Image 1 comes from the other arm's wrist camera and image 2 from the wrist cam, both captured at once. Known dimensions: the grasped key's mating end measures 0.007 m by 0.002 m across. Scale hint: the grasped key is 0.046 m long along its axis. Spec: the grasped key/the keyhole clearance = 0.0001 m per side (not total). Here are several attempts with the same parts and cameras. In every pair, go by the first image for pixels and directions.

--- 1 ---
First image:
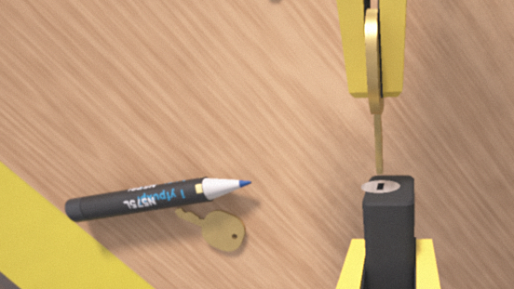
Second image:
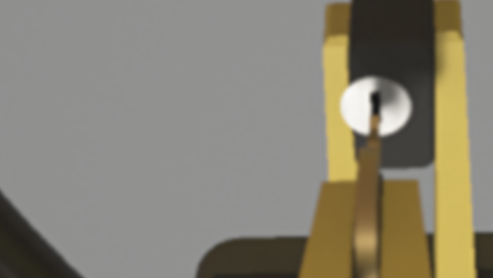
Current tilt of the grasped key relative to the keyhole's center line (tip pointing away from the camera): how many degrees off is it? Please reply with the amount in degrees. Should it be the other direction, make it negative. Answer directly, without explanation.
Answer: 0.0

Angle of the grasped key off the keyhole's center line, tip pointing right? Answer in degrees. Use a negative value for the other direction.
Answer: 0.0

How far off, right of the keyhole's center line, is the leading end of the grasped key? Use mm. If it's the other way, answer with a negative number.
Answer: 0.0
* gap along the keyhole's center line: 4.6 mm

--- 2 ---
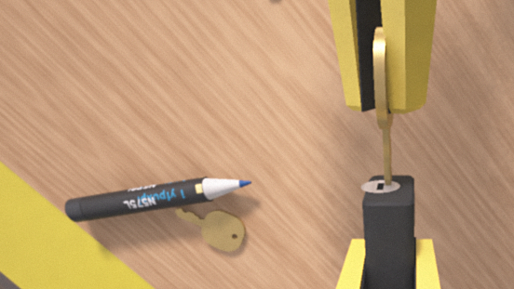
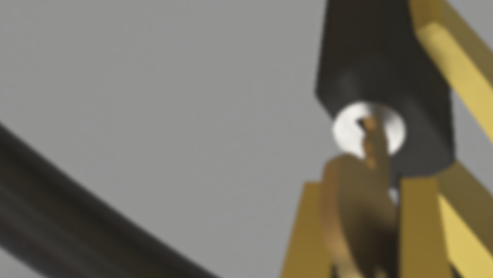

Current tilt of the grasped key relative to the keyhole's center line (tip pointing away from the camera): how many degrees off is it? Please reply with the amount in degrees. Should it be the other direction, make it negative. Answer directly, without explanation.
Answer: 1.1

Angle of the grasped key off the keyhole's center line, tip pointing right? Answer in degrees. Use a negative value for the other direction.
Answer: 0.3

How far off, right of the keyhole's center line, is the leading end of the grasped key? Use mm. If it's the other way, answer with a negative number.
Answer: 2.7
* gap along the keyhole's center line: 0.2 mm

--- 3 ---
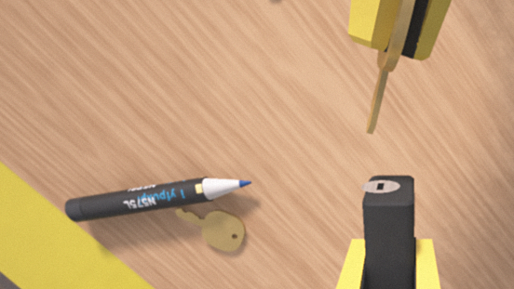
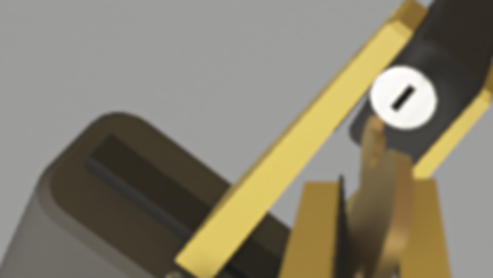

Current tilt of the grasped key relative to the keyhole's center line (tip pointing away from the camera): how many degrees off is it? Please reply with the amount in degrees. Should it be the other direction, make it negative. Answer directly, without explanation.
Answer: 1.6

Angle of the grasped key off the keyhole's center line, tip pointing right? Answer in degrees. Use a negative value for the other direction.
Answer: -16.1

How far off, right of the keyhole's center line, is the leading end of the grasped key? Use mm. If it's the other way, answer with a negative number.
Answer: -2.9
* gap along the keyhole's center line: 17.3 mm
